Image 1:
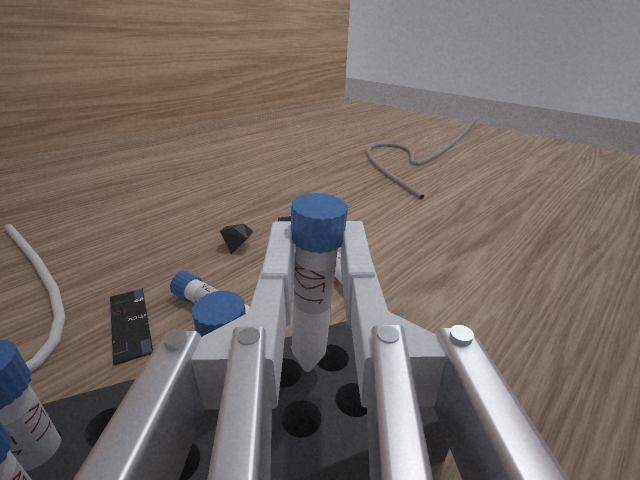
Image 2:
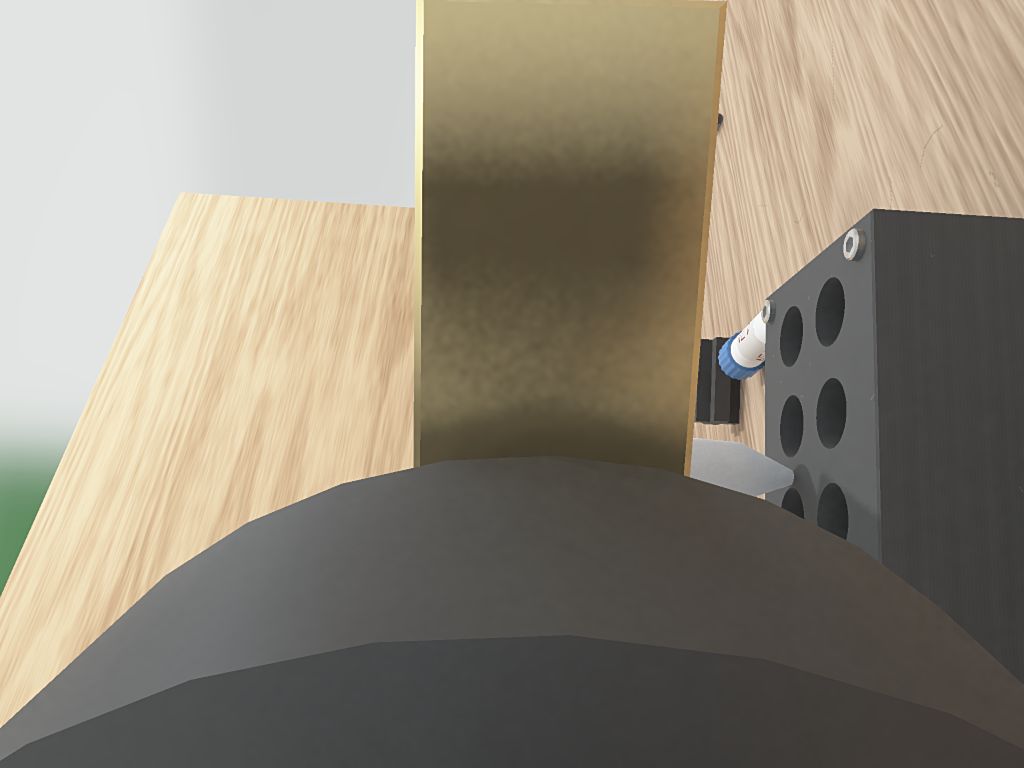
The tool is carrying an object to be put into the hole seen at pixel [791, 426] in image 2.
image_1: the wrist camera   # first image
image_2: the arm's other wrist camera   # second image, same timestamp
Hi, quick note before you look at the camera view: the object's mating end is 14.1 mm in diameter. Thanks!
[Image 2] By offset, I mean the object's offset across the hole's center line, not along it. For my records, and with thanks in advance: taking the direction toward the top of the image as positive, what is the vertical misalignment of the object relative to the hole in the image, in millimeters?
-12.1 mm
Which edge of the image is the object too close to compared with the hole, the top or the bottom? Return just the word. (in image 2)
bottom
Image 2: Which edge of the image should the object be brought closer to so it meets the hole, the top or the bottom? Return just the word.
top
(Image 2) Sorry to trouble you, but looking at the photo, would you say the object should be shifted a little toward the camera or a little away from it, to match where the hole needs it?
away
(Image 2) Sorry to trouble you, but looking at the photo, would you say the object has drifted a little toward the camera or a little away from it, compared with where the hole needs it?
toward
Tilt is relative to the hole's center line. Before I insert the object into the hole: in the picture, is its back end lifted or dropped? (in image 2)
Lifted
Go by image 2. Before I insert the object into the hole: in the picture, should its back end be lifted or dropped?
Dropped
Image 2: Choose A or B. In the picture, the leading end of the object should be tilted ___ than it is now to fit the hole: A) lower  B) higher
B
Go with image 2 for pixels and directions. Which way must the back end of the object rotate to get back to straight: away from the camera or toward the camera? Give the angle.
Away from the camera, 2°
